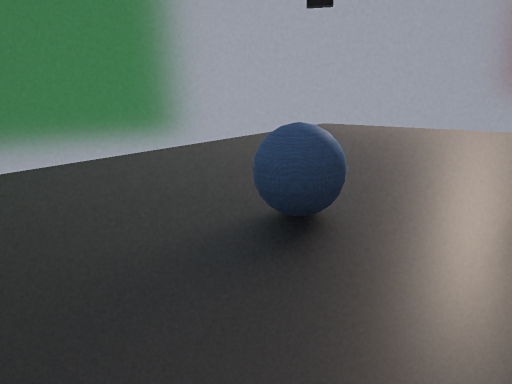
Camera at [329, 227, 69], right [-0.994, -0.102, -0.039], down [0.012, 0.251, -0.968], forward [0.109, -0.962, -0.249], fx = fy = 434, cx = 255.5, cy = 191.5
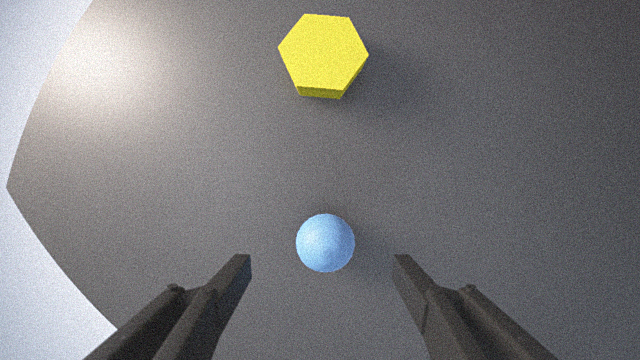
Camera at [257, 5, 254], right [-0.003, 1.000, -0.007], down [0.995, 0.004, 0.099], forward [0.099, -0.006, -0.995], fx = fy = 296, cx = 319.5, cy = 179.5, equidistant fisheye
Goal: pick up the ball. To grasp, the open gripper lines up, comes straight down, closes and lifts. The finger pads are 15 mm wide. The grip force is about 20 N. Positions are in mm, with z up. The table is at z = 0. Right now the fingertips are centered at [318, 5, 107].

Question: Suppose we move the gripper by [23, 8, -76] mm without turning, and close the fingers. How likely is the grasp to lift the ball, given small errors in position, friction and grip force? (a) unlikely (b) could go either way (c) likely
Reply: b

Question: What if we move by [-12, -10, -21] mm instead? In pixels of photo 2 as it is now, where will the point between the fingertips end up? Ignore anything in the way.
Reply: [304, 236]

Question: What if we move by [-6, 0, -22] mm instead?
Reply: [321, 245]

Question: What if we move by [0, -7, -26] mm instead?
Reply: [311, 252]

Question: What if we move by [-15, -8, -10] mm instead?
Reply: [307, 236]
